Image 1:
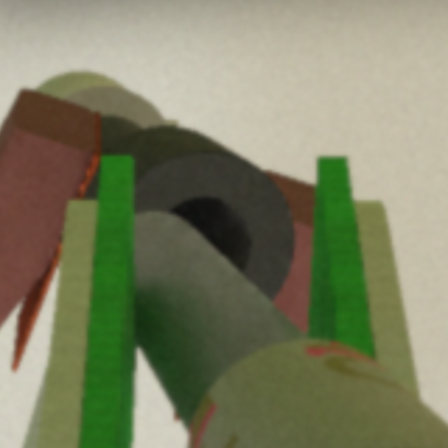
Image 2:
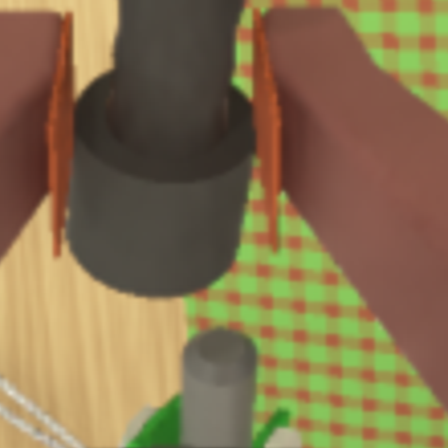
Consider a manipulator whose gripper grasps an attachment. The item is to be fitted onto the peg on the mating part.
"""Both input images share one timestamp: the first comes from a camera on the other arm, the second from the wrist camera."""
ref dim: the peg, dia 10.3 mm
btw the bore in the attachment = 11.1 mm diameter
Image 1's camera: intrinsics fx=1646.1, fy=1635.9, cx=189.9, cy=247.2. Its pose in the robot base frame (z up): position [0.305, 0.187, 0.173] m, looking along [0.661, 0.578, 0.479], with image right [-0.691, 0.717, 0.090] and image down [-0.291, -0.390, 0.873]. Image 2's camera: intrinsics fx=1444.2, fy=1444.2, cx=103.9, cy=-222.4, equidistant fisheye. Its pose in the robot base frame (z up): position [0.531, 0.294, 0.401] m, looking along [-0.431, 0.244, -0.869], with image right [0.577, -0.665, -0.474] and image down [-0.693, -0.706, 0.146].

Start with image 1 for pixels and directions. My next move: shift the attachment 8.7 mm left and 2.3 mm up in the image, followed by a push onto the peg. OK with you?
No. Tilt the attachment's tail end 4 deg right and 3 deg down in the image, pivoting on its leading end. Then make that move, and slide it straight on.

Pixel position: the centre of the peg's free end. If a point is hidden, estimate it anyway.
[150, 261]

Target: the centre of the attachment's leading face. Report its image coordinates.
[202, 246]

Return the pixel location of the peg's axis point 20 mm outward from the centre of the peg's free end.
[125, 229]

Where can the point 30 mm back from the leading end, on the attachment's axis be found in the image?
[146, 196]

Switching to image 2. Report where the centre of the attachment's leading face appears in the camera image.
[152, 236]

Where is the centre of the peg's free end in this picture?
[221, 346]

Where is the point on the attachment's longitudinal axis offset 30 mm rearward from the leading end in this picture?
[175, 46]

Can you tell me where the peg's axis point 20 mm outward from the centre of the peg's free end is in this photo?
[225, 247]

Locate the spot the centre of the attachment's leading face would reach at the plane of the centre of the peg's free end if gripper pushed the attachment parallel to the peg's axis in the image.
[153, 343]

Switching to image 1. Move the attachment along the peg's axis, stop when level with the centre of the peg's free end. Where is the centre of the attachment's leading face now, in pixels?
[239, 281]

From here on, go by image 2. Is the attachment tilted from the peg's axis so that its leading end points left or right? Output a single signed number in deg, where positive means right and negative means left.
-5

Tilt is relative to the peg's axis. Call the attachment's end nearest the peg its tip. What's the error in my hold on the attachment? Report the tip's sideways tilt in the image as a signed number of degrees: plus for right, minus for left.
-5°

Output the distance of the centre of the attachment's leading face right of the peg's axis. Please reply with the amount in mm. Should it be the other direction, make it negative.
-8.9

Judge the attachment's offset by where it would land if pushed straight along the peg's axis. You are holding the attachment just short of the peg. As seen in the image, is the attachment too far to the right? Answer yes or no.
No
